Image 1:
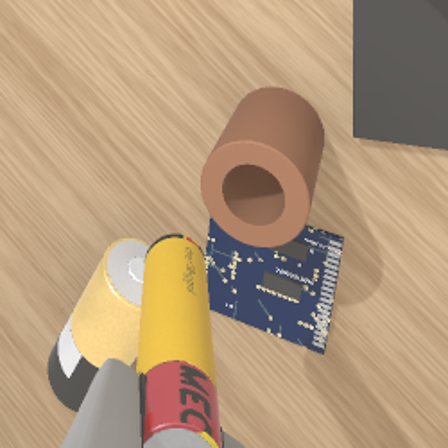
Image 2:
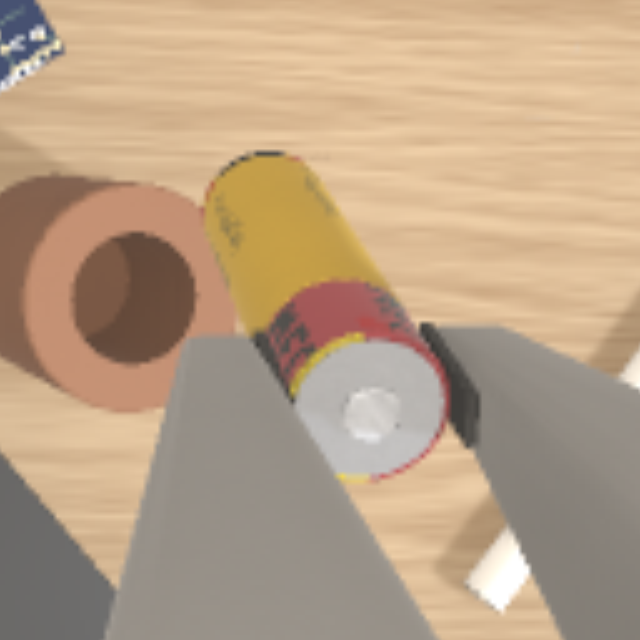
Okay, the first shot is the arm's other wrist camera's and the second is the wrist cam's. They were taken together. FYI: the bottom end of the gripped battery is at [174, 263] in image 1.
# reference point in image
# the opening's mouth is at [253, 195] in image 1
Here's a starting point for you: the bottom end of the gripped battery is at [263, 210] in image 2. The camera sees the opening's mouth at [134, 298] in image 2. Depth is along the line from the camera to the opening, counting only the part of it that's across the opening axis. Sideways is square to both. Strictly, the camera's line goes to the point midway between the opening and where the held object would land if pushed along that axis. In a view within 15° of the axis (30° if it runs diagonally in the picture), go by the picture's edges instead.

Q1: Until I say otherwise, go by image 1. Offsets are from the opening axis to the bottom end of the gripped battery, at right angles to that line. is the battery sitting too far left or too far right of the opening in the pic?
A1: too far left
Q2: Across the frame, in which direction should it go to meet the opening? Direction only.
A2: right
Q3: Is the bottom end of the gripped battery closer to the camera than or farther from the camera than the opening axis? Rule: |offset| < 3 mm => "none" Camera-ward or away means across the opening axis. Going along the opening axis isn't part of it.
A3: Farther
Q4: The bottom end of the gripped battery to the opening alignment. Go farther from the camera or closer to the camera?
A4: Closer
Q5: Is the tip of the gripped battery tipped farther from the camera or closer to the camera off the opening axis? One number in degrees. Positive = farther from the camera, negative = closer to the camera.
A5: 13.2
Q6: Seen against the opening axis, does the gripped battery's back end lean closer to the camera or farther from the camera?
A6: Closer
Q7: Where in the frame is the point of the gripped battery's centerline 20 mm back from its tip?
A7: [175, 325]
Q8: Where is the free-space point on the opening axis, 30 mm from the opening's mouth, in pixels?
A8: [222, 274]
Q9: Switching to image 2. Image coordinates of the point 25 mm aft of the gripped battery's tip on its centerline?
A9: [308, 295]
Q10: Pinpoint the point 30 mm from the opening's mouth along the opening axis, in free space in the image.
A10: [224, 326]
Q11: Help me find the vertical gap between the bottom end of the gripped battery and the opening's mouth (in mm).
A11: 23.9
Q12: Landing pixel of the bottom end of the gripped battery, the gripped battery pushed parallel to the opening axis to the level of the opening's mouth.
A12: [187, 200]
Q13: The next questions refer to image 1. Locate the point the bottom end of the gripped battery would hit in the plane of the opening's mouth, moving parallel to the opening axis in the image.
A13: [205, 203]
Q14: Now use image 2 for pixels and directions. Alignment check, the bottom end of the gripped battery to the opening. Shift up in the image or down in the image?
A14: Down
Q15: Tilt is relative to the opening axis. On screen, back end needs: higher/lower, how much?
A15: Higher, 19.2°
